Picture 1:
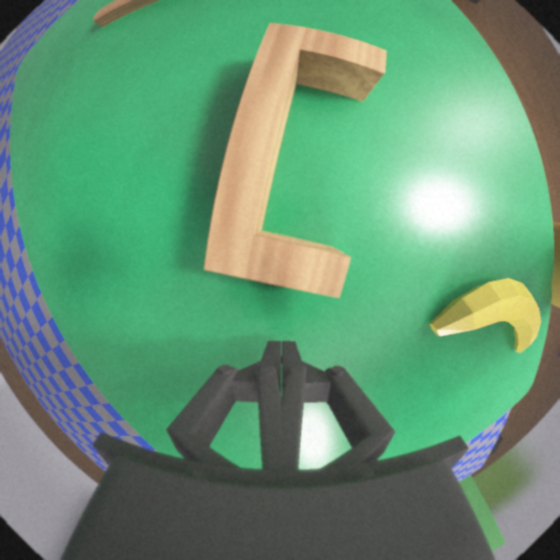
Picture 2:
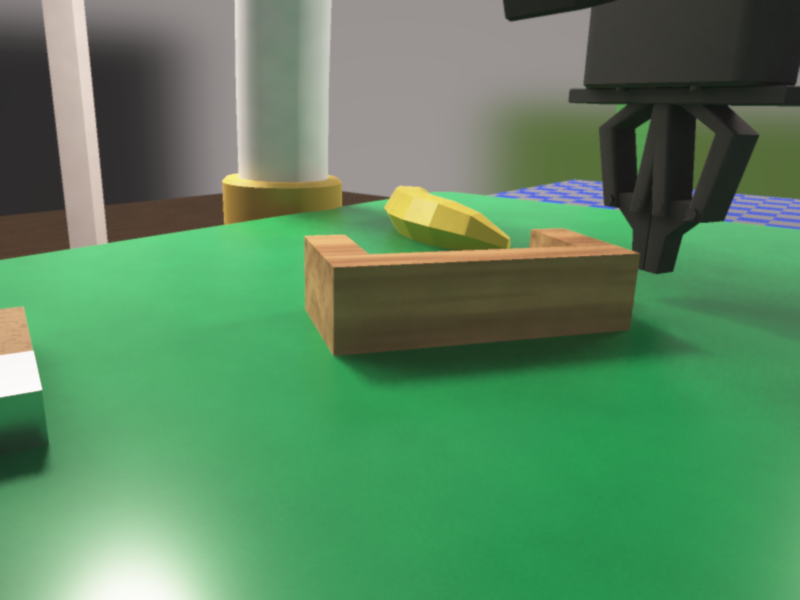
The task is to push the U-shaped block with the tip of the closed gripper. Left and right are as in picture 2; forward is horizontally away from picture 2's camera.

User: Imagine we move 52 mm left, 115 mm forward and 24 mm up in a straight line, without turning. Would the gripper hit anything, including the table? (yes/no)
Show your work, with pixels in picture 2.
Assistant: Path of the gripper's tip: [652, 269] to [492, 178]
Height above the table: 12 mm to 36 mm
Nothing is in the way.
Answer: no
